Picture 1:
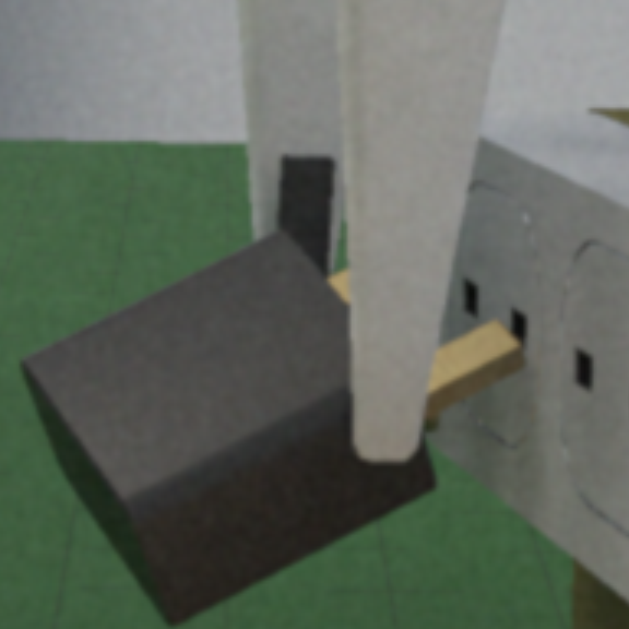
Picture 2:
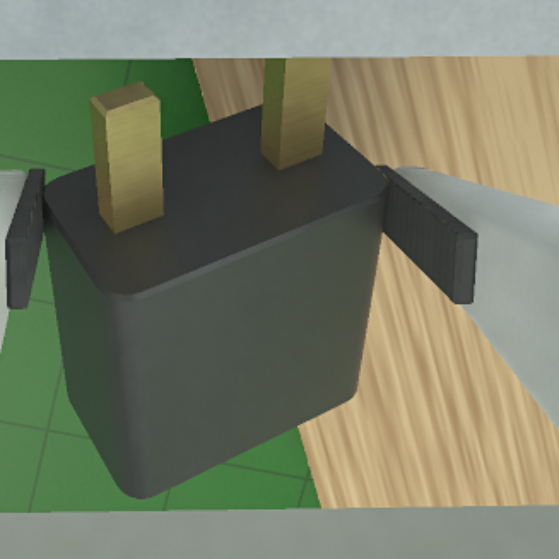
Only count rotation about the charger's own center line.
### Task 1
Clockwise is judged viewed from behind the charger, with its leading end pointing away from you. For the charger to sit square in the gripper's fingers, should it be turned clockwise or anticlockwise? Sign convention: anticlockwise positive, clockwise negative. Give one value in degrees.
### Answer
25.6
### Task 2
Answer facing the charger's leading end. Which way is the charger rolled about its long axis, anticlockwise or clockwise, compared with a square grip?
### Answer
anticlockwise
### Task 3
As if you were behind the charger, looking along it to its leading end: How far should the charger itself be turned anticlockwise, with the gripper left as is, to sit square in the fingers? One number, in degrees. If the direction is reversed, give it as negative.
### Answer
25.6
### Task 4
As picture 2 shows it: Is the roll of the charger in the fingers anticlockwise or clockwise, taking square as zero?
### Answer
anticlockwise
